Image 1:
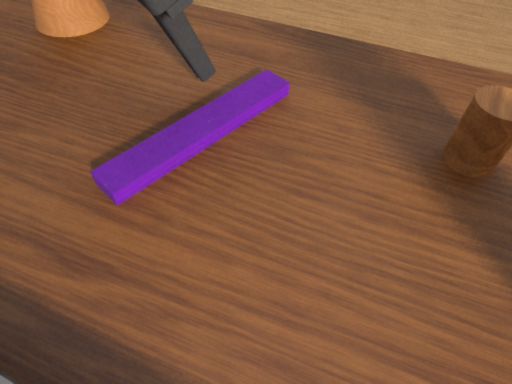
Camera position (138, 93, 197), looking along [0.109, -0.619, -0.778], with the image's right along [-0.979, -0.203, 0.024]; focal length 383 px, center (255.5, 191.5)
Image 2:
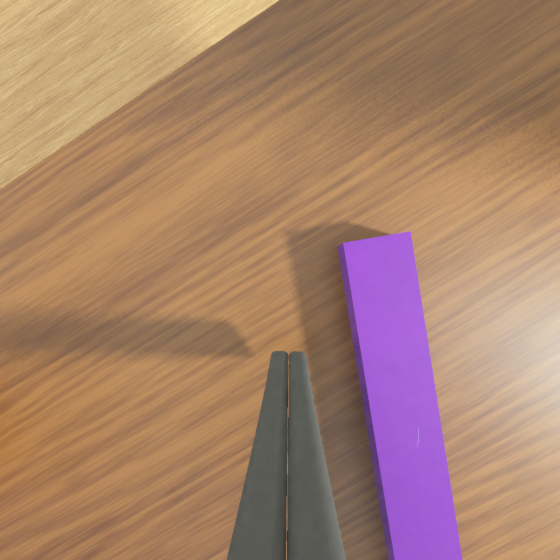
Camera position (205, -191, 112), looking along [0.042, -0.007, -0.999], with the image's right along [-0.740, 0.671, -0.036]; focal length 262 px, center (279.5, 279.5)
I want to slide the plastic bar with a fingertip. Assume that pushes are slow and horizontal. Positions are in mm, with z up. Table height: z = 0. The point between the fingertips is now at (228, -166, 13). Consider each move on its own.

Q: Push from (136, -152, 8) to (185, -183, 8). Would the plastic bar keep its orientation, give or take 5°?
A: No

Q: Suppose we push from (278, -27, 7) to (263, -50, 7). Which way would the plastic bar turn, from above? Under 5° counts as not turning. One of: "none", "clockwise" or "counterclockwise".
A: none

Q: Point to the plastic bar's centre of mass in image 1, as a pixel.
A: (202, 128)

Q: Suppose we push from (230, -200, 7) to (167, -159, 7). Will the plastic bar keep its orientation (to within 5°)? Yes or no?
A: No

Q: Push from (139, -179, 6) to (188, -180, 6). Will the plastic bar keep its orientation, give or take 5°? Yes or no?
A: No

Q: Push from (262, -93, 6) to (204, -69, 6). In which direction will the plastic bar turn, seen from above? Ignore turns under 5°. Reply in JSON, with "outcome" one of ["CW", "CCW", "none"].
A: {"outcome": "CCW"}
